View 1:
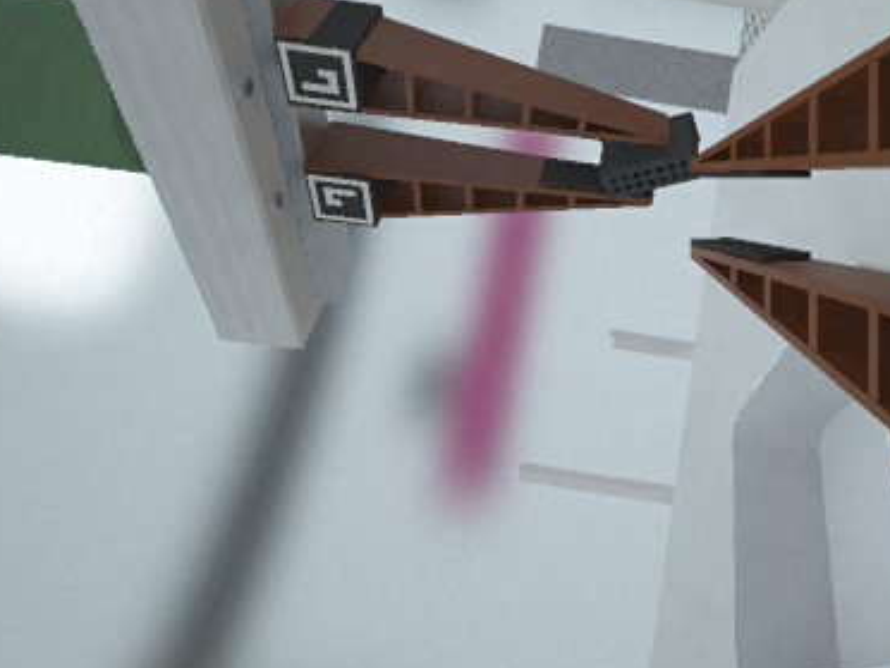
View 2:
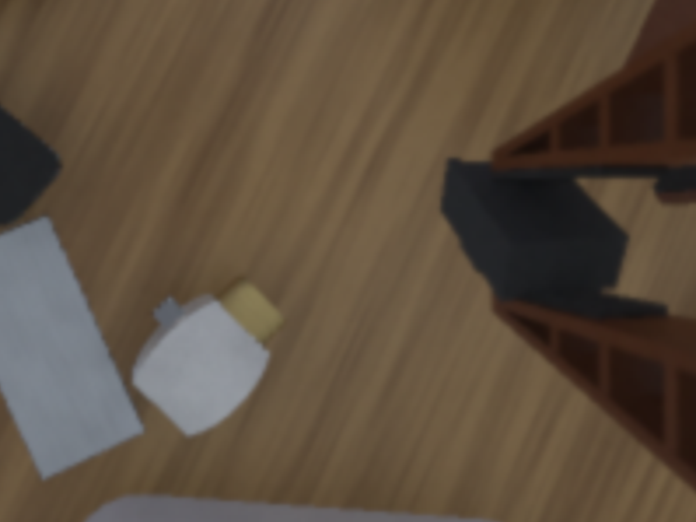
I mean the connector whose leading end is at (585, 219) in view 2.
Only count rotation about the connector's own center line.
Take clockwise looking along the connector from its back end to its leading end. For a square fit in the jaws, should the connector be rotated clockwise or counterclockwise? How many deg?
28 degrees counterclockwise

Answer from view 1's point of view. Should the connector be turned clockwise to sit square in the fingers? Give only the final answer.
yes
